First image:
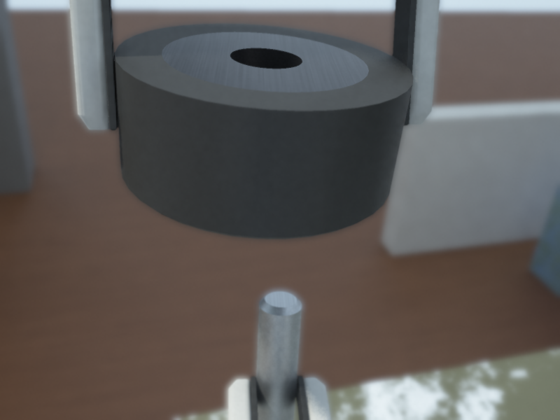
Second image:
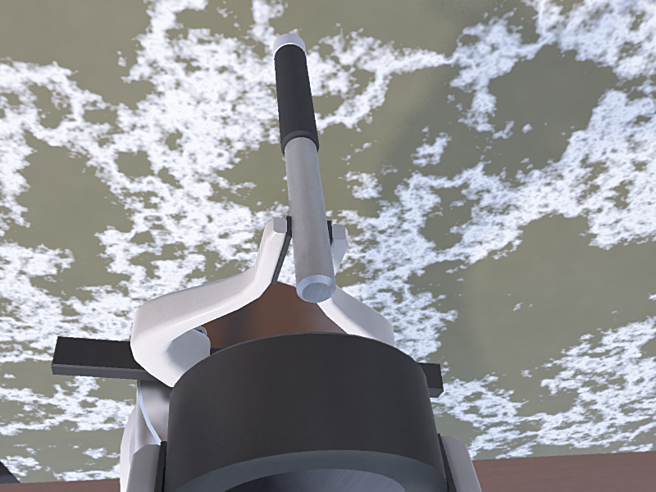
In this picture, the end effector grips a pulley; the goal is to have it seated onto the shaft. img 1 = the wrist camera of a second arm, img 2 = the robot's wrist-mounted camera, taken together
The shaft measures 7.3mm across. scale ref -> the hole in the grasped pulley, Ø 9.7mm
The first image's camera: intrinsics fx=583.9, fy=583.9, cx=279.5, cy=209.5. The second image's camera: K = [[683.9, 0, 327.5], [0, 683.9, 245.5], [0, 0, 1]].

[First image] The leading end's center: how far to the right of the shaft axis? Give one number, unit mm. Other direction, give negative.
-4.5
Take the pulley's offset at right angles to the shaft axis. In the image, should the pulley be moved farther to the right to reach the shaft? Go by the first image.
Yes
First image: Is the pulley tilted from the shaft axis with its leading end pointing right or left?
left
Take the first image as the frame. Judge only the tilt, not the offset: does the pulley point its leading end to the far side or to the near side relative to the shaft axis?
far side
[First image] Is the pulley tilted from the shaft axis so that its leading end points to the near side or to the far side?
far side
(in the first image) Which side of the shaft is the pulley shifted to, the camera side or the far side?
The camera side, 0.8 mm.
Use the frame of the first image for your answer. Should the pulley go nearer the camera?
No
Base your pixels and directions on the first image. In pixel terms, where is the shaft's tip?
(280, 298)
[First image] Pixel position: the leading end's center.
(257, 170)
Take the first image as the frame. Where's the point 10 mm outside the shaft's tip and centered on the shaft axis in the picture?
(283, 243)
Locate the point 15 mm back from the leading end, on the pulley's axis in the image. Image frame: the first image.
(265, 71)
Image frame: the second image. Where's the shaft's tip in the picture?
(316, 292)
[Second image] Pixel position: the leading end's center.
(299, 396)
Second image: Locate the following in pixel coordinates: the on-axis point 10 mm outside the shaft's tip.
(321, 335)
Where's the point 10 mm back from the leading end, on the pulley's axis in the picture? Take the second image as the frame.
(304, 458)
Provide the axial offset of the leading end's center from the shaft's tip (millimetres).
22.2 mm
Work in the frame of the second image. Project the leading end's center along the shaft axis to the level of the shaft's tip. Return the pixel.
(291, 292)
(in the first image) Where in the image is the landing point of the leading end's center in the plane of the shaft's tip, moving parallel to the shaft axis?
(253, 300)
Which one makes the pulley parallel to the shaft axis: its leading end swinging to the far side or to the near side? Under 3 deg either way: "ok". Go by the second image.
far side
